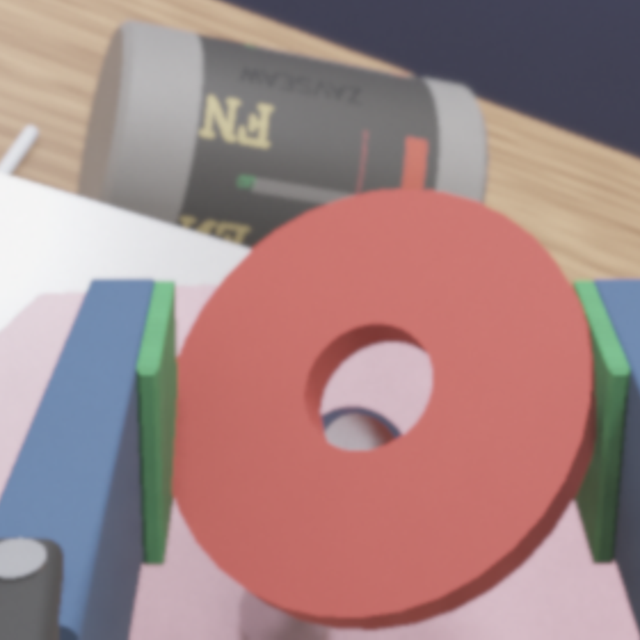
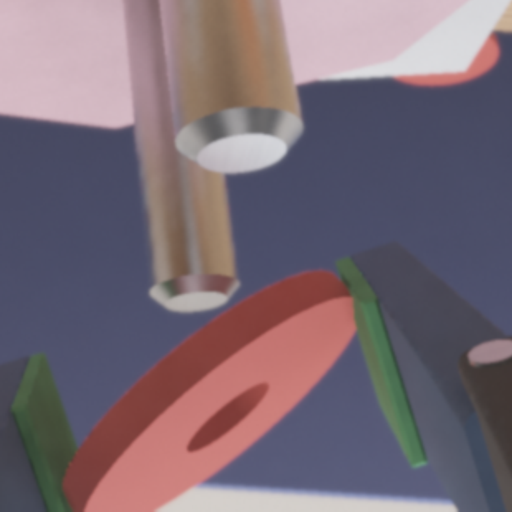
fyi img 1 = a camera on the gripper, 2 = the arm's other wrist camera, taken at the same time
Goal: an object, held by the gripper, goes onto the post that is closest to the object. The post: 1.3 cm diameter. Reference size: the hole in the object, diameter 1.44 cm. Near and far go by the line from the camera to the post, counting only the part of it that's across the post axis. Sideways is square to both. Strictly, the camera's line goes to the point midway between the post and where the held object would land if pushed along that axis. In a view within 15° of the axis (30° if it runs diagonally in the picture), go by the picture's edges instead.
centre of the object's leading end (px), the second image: [206, 388]
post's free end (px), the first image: [360, 450]
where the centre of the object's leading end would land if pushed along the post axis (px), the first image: [360, 450]
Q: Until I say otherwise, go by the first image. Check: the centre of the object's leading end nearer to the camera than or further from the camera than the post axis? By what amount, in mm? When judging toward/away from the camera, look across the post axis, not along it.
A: 0.0 mm
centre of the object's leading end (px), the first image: [383, 404]
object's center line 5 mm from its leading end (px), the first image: [367, 385]
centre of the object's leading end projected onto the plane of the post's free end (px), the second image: [196, 301]
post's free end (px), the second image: [196, 301]
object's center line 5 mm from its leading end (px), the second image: [228, 417]
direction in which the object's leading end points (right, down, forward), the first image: [0.36, 0.55, 0.75]
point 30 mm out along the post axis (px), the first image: [420, 326]
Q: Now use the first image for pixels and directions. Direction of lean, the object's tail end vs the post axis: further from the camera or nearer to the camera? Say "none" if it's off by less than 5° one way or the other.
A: nearer
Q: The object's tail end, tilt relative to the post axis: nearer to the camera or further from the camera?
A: nearer
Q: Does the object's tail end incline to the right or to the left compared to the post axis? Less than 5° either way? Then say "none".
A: left
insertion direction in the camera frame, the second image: [-0.09, -0.89, 0.45]
